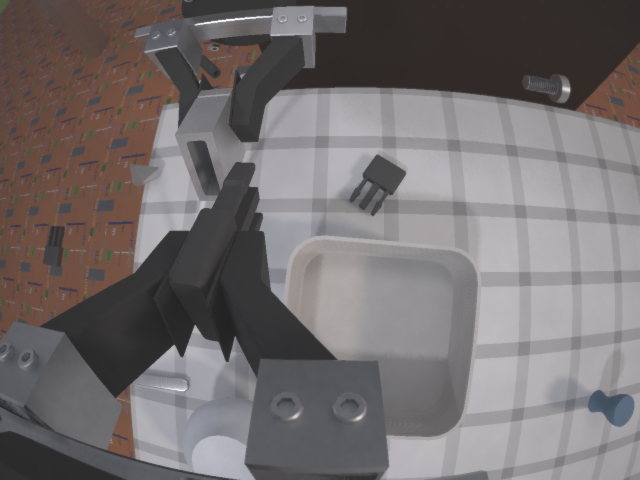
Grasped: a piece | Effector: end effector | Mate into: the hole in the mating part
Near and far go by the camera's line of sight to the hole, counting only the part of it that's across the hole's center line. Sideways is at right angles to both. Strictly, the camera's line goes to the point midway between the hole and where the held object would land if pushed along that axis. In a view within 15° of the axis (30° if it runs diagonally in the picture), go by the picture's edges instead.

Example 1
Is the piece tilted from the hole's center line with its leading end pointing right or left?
Right
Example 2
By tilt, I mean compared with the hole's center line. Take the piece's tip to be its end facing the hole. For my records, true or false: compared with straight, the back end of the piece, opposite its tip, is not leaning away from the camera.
True
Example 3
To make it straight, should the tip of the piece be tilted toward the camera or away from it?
The tip should be tilted 3° toward the camera.
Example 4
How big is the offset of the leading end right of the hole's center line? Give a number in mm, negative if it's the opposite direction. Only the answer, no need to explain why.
17.2
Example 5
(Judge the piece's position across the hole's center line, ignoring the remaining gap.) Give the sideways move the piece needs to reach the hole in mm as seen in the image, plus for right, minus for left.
-17.2 mm
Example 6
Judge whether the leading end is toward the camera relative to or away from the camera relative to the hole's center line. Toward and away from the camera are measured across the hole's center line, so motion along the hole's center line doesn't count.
Toward
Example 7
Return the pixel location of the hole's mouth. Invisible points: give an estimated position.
(204, 170)
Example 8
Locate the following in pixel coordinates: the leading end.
(249, 191)
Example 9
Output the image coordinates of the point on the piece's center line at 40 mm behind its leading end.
(209, 295)
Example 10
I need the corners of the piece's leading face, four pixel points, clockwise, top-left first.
(234, 162), (254, 162), (263, 218), (246, 216)
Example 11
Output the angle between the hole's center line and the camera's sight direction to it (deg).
46°
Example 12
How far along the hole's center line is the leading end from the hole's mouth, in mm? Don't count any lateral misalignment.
11.9 mm
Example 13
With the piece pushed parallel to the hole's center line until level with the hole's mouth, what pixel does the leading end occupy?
(255, 167)
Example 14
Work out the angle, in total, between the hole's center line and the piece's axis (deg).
8°
